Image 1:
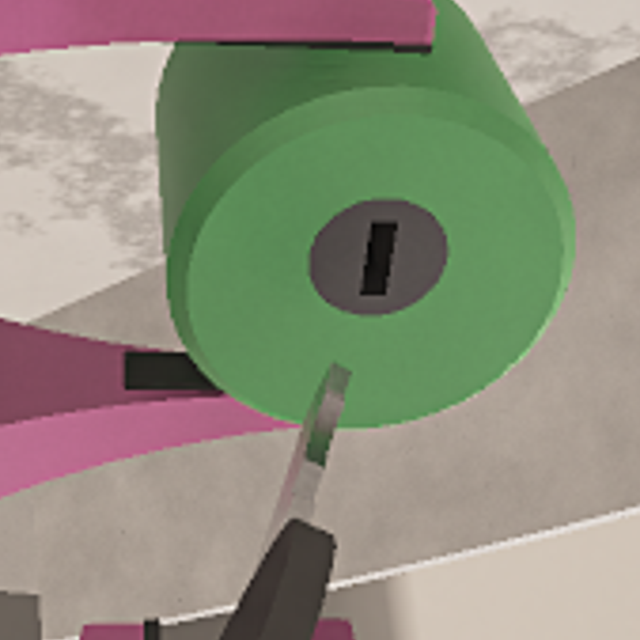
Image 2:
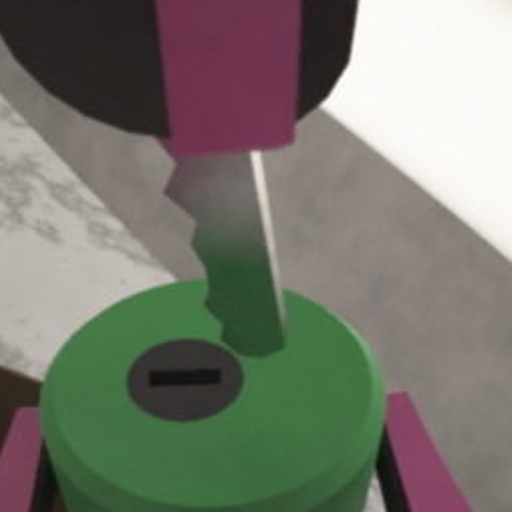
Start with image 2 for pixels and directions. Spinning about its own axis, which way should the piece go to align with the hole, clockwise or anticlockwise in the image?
It should go anticlockwise.
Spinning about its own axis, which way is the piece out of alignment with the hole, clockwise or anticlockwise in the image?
It's out clockwise.
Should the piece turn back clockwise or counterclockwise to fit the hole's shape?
counterclockwise
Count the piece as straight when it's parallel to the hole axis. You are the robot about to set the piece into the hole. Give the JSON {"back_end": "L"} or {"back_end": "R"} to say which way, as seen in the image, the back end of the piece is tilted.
{"back_end": "L"}
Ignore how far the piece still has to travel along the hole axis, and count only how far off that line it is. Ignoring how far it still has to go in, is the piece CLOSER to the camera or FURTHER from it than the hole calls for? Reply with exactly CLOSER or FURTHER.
CLOSER
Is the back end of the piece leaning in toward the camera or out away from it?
toward
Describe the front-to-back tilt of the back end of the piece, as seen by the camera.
Leaning toward the camera
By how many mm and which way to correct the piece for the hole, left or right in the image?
8 mm left
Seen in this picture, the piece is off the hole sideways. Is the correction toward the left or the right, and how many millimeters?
Toward the left, 8 mm
